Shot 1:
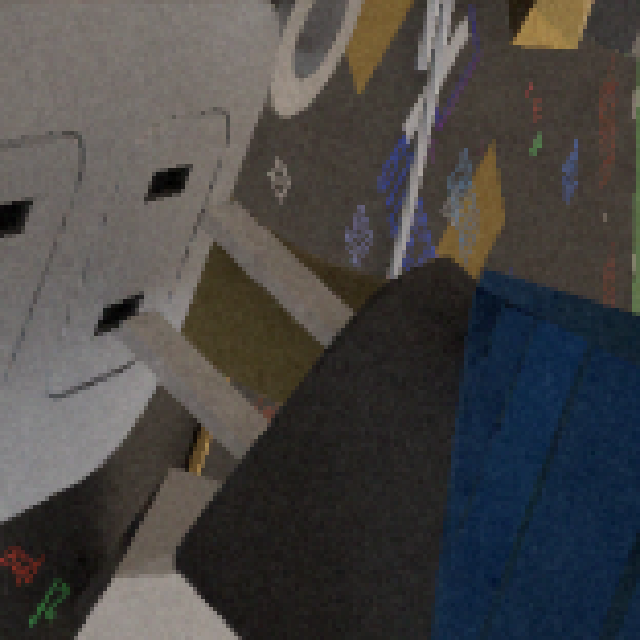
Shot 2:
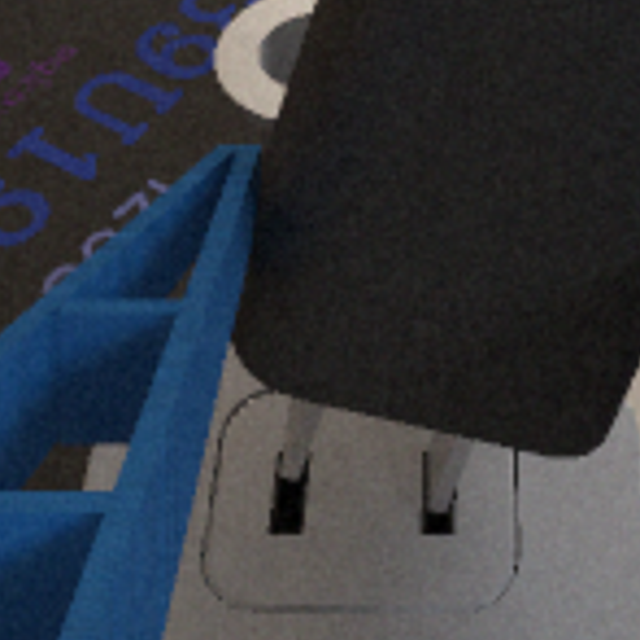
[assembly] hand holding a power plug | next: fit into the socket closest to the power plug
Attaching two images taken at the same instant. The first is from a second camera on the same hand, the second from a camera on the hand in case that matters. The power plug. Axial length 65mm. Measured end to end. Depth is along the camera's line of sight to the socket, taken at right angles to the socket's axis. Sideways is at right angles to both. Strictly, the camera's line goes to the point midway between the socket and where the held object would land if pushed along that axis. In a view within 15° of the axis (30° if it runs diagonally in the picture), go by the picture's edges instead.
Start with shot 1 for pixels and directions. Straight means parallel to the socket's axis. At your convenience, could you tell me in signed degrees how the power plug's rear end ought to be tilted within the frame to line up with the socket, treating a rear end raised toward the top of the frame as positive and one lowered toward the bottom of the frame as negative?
+16°
